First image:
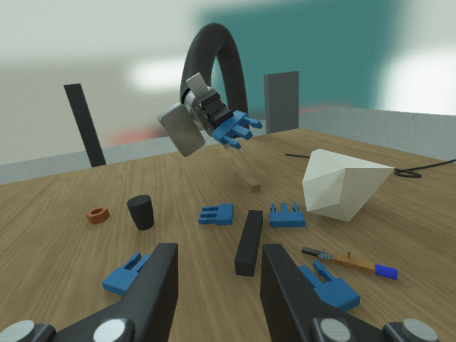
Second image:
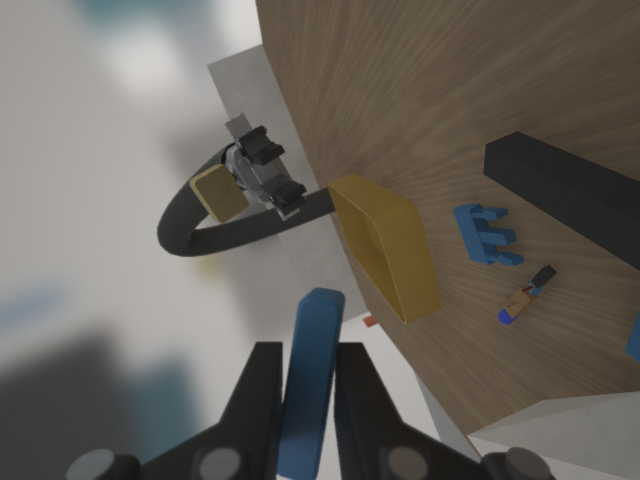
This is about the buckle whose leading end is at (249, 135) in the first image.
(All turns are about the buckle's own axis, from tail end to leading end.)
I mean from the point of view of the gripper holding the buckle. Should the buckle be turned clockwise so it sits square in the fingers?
No

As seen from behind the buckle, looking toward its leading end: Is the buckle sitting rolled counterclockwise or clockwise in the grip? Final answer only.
Clockwise

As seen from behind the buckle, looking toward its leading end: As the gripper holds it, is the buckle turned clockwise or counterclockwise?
Clockwise

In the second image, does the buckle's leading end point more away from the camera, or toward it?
Away

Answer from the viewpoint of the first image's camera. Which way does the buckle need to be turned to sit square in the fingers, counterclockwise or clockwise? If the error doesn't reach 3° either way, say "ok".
Clockwise
